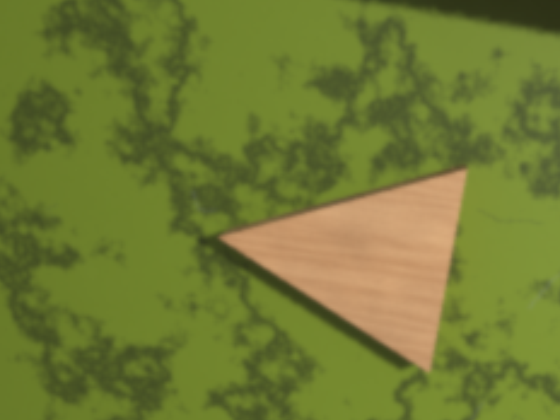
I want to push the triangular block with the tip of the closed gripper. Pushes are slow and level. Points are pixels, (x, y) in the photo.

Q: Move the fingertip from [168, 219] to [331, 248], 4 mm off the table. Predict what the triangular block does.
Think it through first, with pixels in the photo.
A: In the photo, it goes mostly right.
The center of mass is at [373, 259].
The push's line passes through the center of mass.
Pushing right, through the center of mass, slides it with almost no turn.
Answer: It slides along with almost no turn.
